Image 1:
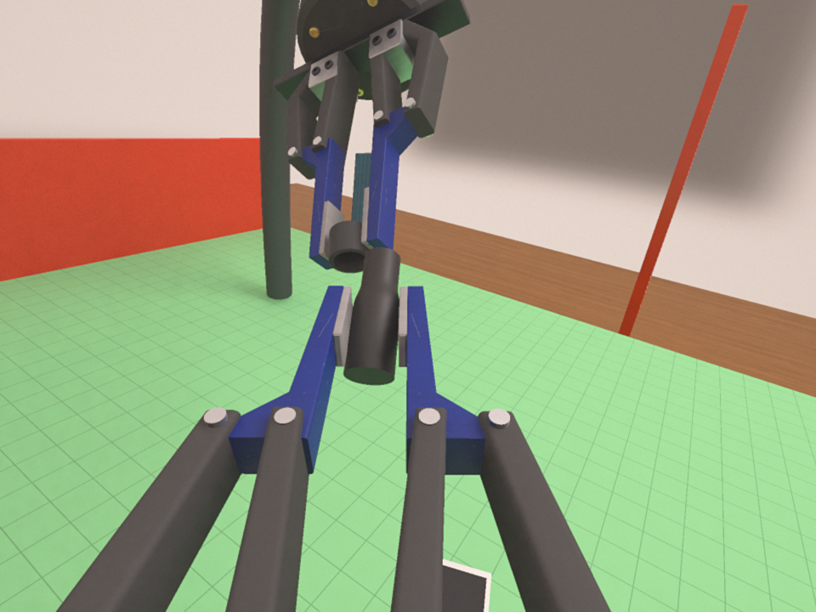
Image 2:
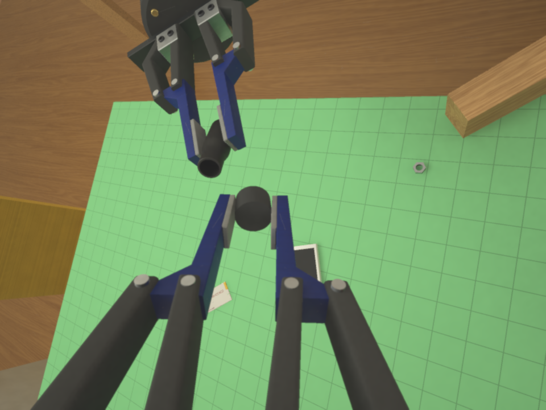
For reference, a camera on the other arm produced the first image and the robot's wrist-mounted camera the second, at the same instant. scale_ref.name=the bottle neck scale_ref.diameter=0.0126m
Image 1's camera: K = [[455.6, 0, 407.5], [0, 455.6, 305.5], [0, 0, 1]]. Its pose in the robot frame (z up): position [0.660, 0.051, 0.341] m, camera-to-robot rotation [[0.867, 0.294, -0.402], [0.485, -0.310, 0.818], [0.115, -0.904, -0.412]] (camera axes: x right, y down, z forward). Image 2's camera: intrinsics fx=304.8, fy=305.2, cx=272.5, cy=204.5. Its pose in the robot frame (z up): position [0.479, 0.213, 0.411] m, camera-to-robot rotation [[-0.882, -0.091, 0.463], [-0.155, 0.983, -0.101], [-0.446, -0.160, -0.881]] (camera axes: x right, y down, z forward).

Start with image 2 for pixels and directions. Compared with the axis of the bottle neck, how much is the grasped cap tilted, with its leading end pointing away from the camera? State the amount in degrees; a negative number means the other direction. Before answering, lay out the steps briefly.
Leading end at (252, 200)
10 mm back along its center line: (253, 211)
If it were straight, that would be at (251, 213)
The difference has a component of 1.5 px nearer to the camera
At about 1.58 px/mm, that's 1.5 / 1.58 = 0.9 mm
Its rear end leans asin(0.9 / 10) = 5° that way, so its leading end points further from the camera
Answer: 5
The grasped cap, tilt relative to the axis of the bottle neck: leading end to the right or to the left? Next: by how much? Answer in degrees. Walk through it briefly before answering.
Leading end at (252, 200)
10 mm back along its center line: (253, 211)
If it were straight, that would be at (251, 213)
The difference has a component of 1.9 px to the right
At about 2.06 px/mm, that's 1.9 / 2.06 = 0.9 mm
Its rear end leans asin(0.9 / 10) = 5° that way, so its leading end points to the left
Answer: 5° left
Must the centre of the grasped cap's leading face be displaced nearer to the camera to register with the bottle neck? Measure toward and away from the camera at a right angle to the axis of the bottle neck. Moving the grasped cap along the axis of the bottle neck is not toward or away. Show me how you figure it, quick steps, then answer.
Image 2: leading end at (252, 200), bottle neck at (209, 168)
Image 1: leading end at (350, 261), bottle neck at (382, 257)
Let g be the gap along the axis, d the offset away from image 2's camera, and s the offset to the right in image 2
s ≈ 25.4 mm
In image 2 it looks 7.6 mm out along the axis: 0.57 g + 0.82 d - 0.11 s = 7.6
In image 1 it looks -3.4 mm out along the axis: 0.82 g - 0.37 d - 0.43 s = -3.4
Solving: g = 11.3 mm, d = 4.8 mm
Answer: Yes
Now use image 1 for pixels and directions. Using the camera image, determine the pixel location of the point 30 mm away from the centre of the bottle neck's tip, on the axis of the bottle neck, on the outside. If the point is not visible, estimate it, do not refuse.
(390, 193)
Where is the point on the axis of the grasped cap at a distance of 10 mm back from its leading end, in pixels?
(350, 241)
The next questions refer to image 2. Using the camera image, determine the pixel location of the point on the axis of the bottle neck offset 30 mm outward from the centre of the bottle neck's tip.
(196, 204)
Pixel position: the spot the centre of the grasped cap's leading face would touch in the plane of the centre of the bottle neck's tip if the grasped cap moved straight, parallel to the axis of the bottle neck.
(254, 187)
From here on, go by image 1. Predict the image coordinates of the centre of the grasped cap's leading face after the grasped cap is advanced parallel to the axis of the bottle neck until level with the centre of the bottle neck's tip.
(346, 285)
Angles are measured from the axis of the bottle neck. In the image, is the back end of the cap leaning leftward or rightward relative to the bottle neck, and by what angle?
Leftward, 8°
